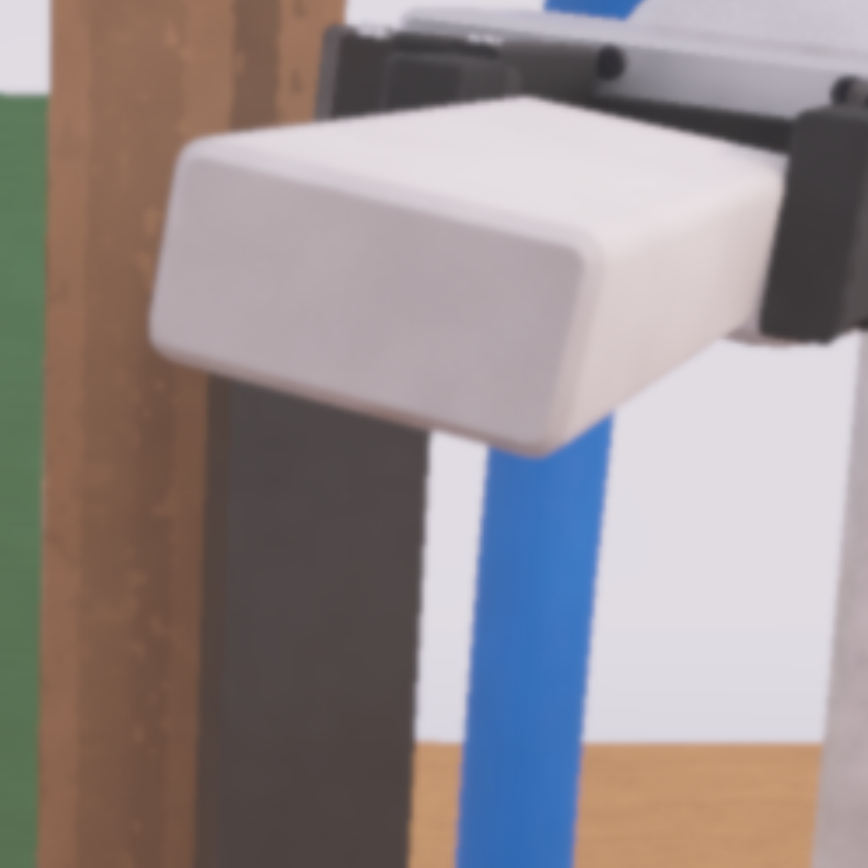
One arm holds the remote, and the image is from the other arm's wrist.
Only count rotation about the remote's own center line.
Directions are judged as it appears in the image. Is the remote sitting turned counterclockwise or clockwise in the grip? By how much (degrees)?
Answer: 5° clockwise

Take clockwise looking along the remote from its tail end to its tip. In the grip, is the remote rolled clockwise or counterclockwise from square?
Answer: Counterclockwise

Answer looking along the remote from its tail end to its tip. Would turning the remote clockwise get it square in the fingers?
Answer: Yes
